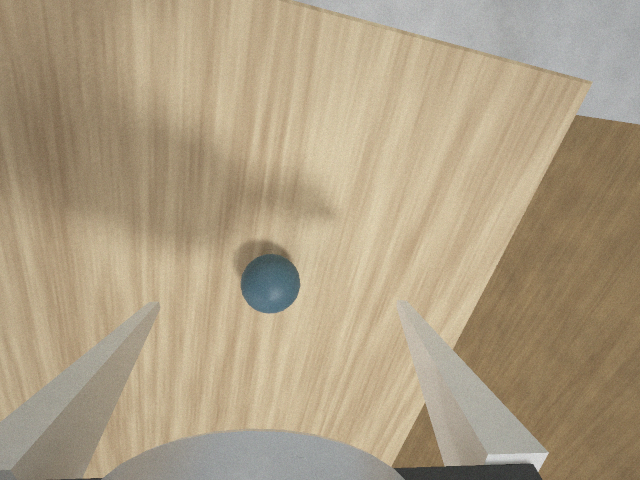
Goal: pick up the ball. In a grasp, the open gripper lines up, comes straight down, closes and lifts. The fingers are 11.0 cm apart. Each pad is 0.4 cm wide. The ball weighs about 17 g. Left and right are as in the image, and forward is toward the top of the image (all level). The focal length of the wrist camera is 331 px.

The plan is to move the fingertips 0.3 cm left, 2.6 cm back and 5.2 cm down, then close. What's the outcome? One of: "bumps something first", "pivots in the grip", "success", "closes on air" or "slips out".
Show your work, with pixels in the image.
Open fingertips: (196, 285) and (368, 285)
Their height above the table: 2.2 cm
Way in: clear.
The fingers overlap it by 1.6 cm from their tips.
Width at the pads: 3.6 cm
Once gripped, the pads press on it about 10° from head-on.
Weight: about 17 g
Center of mass: (270, 283), 0.0 cm horizontally from the middle of where it's gripped
The pads can hold that.
Answer: success

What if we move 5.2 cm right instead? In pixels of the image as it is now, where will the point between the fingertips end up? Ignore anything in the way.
(390, 300)

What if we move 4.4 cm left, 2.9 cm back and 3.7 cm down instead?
(213, 305)

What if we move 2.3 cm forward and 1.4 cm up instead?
(275, 279)

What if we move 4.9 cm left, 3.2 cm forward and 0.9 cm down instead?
(165, 235)

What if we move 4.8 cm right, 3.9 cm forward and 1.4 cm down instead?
(384, 212)

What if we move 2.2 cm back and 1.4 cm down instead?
(284, 320)

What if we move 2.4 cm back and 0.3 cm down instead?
(283, 337)
